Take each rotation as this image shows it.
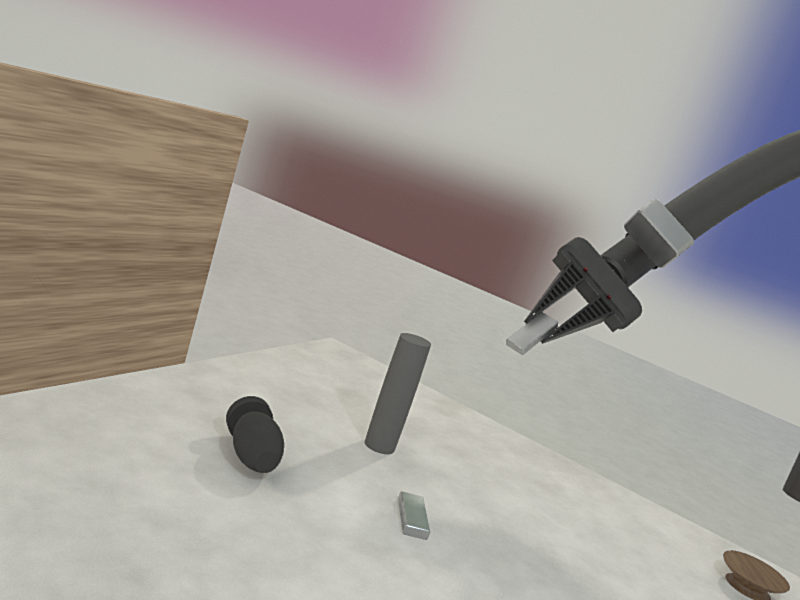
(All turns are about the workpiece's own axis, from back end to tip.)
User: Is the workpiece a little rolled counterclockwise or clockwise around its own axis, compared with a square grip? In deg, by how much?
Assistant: Counterclockwise, 28°
